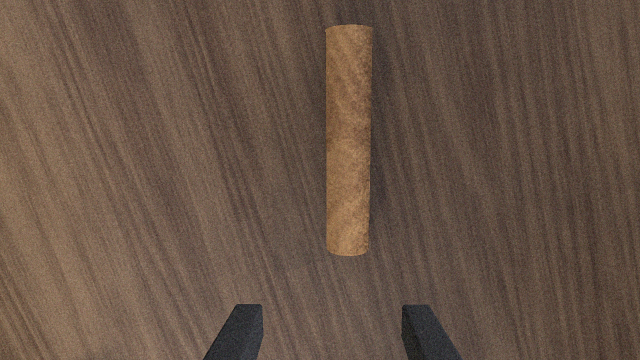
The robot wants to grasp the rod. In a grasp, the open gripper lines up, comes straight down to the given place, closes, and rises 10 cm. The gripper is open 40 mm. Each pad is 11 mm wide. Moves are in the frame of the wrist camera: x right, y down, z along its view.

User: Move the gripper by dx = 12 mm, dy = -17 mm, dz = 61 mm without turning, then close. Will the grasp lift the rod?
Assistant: Yes
